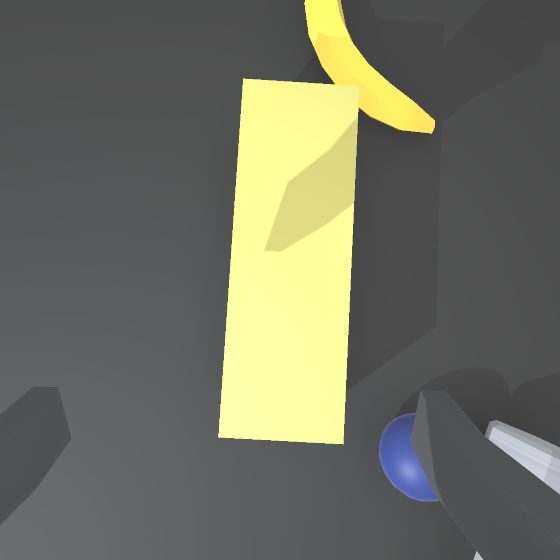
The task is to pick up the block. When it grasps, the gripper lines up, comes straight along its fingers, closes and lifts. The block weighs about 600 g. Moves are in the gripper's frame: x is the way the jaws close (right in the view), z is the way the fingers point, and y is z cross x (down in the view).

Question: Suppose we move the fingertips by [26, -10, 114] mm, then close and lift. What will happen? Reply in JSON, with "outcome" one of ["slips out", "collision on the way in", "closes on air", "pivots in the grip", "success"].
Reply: {"outcome": "success"}

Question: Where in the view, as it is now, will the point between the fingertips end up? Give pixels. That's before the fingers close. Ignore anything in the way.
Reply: [302, 265]

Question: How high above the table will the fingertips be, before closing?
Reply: 26 mm

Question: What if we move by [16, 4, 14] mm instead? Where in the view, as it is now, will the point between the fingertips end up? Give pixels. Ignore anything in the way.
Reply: [290, 395]

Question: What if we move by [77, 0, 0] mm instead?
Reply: [494, 417]

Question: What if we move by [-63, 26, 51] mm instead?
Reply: [117, 378]

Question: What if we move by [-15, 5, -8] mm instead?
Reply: [185, 447]
